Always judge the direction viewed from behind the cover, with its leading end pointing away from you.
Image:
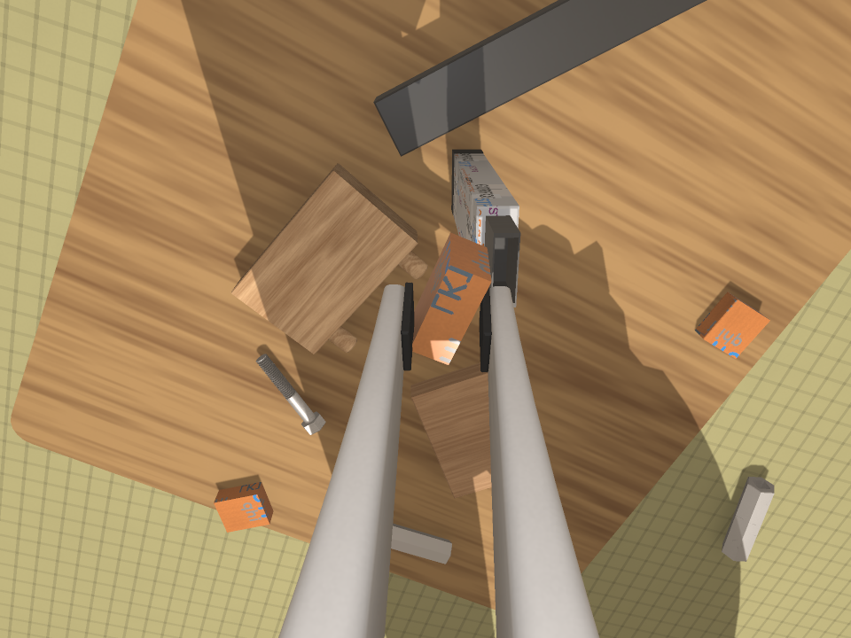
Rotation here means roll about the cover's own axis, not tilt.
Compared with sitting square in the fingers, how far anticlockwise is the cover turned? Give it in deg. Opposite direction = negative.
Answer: -23
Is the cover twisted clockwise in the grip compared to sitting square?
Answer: yes
